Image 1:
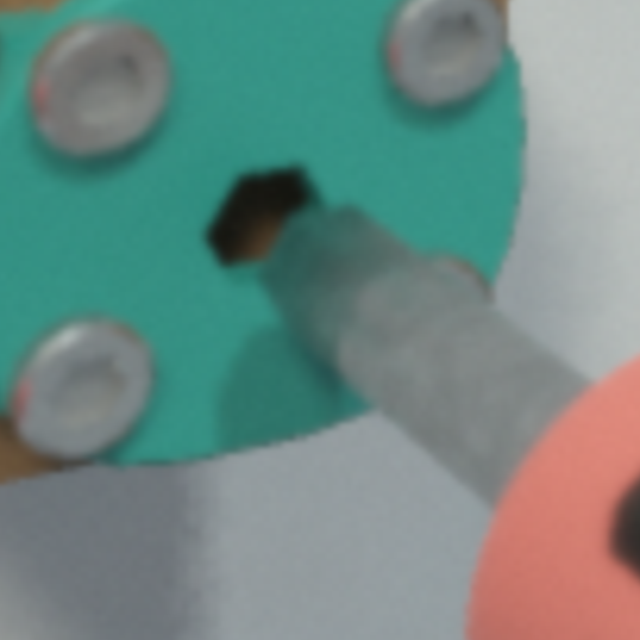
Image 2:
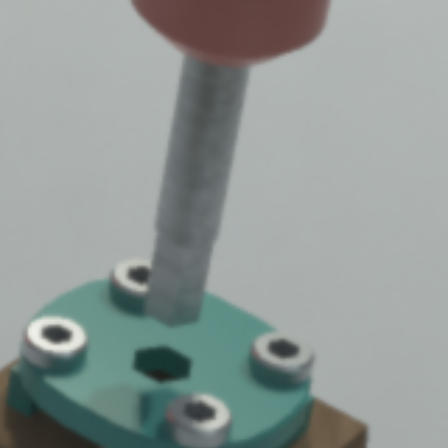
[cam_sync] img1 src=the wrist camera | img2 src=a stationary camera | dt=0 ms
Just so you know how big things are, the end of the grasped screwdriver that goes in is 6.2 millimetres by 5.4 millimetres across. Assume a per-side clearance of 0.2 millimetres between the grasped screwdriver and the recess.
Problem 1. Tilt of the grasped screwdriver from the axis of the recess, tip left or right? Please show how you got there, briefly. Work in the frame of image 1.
Tip at [315, 260]
30 mm back along its center line: [612, 500]
If it were straight, that would be at [589, 471]
The difference has a component of 25.2 px right
At about 24.04 px/mm, that's 25.2 / 24.04 = 1.0 mm
Its tail end leans asin(1.0 / 30) = 2° that way, so its tip points left
So: left
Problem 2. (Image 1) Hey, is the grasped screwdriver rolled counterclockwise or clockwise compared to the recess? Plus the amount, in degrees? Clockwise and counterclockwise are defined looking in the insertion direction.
counterclockwise, 2°
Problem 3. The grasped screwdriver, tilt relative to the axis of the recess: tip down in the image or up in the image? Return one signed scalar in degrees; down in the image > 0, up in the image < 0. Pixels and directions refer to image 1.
-3
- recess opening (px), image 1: [267, 225]
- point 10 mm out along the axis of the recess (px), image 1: [342, 282]
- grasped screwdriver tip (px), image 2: [171, 310]
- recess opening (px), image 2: [162, 364]
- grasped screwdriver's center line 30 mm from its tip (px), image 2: [218, 52]
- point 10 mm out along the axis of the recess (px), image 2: [176, 280]
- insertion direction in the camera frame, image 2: [-0.13, 0.77, 0.62]
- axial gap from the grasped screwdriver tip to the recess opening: 6.4 mm
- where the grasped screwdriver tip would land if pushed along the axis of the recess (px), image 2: [162, 364]
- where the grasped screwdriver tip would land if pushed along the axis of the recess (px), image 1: [268, 224]
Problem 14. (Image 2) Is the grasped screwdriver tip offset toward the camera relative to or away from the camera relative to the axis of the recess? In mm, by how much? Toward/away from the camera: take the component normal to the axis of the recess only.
0.0 mm
